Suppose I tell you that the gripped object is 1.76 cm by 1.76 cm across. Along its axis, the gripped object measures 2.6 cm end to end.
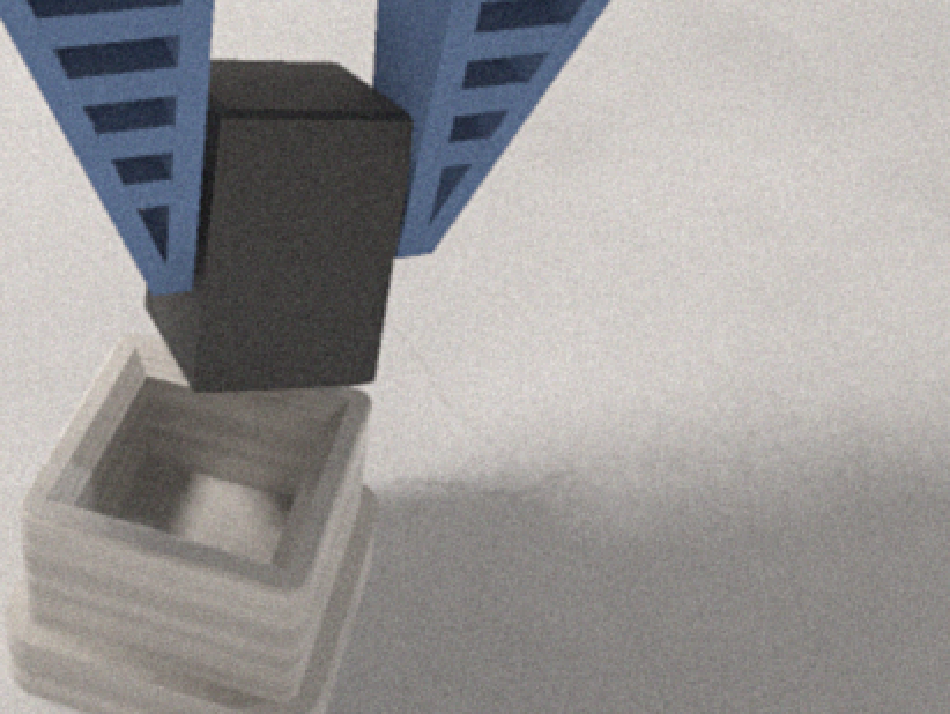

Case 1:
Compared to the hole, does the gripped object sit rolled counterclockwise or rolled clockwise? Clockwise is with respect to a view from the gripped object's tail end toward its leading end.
Counterclockwise
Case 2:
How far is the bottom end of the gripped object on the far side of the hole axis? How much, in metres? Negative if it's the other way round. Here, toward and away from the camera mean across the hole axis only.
0.0104
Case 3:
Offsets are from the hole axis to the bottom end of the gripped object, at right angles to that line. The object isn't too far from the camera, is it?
Yes, it is.
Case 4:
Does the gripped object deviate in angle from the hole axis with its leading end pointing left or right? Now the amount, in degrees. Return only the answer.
Left, 3°
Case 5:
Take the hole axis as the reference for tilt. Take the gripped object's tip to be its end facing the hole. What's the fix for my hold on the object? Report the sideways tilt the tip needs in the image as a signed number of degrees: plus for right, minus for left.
3°
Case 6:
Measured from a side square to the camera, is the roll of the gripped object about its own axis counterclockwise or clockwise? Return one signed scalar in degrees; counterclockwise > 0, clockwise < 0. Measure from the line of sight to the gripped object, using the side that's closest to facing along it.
21
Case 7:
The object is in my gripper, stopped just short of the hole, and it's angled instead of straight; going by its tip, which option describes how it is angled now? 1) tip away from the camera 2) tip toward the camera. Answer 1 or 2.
2
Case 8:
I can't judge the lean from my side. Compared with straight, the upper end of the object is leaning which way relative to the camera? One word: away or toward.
away
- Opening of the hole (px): (204, 447)
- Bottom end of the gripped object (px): (254, 349)
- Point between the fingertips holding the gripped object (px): (282, 248)
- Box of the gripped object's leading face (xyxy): [152, 310, 364, 393]
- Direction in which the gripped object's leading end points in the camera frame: [-0.10, 0.94, 0.33]
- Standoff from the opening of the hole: 0.0031 m
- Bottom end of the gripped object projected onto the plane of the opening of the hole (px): (252, 373)
